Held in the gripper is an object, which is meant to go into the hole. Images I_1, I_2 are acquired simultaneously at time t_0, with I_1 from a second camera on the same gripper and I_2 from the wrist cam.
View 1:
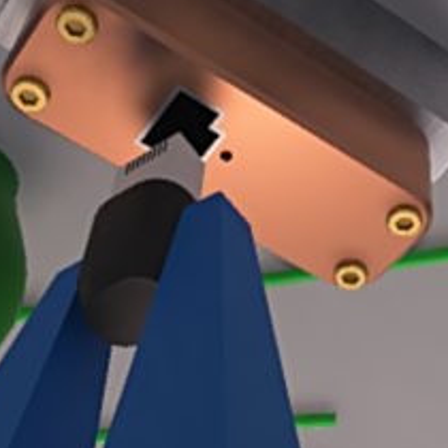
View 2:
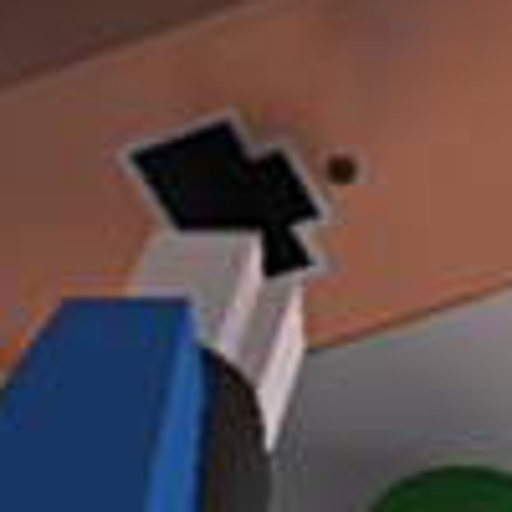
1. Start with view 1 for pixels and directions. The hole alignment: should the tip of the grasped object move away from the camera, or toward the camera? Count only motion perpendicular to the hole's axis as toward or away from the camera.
toward

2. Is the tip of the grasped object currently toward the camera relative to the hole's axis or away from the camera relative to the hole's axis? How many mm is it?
away, 2.0 mm

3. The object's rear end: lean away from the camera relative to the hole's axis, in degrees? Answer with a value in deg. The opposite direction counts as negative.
-6

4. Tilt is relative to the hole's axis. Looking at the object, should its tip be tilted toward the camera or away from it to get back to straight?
toward

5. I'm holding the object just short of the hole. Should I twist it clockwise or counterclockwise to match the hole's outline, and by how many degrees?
Counterclockwise, 22 degrees.

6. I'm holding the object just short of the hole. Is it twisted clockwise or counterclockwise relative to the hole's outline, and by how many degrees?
Clockwise, 22 degrees.

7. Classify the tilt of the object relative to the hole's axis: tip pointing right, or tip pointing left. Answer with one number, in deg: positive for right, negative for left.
-1
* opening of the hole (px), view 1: [179, 127]
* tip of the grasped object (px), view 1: [161, 165]
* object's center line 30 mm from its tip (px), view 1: [137, 284]
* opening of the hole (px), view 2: [222, 209]
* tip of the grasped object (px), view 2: [215, 310]
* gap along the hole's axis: 7.9 mm
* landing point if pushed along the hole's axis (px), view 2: [232, 238]
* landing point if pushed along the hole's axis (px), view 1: [169, 136]
